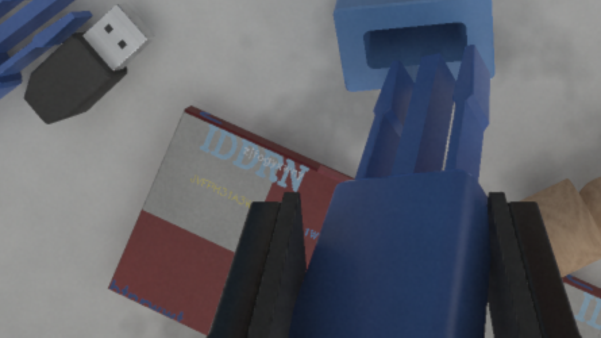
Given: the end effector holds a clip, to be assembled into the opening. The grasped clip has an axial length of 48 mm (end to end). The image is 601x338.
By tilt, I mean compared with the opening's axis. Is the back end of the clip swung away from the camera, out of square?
Yes

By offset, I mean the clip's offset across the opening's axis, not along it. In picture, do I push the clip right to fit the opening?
No

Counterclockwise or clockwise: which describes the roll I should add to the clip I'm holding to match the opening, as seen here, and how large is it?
Clockwise, 19.8°.

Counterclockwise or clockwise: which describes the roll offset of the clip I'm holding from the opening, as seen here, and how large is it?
Counterclockwise, 19.8°.

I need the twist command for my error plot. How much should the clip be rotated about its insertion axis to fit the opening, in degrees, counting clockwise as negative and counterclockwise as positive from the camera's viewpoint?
-19.8°

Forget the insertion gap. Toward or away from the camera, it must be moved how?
Toward the camera

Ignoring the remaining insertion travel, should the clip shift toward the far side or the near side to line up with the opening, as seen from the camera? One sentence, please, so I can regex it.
It should shift toward the near side.

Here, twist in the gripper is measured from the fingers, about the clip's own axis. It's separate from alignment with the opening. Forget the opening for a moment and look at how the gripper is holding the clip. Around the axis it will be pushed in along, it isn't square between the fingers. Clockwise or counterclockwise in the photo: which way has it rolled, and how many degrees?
counterclockwise, 27.5 degrees

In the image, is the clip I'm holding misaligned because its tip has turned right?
Yes
